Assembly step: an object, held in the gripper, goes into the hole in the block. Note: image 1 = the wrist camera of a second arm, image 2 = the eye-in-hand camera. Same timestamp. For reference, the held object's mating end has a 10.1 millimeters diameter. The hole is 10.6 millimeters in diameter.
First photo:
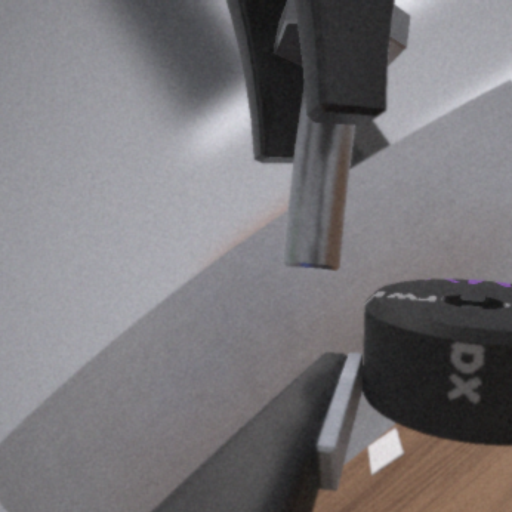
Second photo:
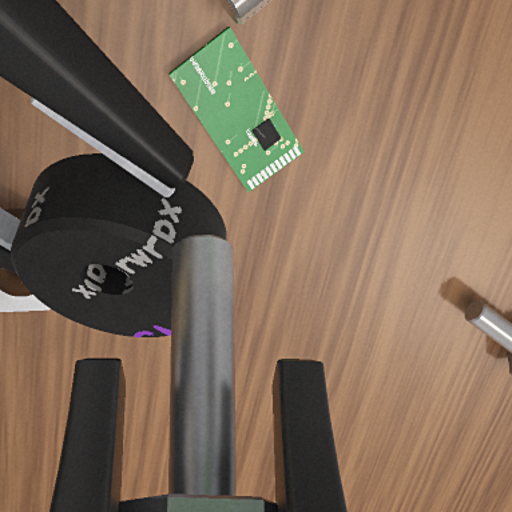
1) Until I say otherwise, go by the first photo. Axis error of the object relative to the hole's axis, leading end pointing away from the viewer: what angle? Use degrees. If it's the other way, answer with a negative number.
-14
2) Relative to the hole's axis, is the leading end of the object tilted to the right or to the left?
Left
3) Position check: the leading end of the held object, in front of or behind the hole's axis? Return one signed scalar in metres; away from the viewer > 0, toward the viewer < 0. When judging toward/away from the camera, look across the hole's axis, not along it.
0.006
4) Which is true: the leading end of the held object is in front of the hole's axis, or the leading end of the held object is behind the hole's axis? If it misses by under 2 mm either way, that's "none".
Behind
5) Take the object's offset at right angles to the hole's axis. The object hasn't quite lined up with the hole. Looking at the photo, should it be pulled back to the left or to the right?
It should be pulled back to the right.
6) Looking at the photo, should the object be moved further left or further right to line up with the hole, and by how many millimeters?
Further right, 28 mm
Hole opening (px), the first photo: (474, 301)
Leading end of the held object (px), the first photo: (310, 269)
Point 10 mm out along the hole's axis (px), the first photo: (479, 240)
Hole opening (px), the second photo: (106, 279)
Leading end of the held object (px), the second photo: (203, 246)
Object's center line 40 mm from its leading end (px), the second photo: (202, 490)
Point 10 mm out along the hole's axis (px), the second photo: (93, 324)
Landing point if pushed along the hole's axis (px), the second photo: (206, 232)
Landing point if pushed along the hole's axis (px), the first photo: (310, 286)
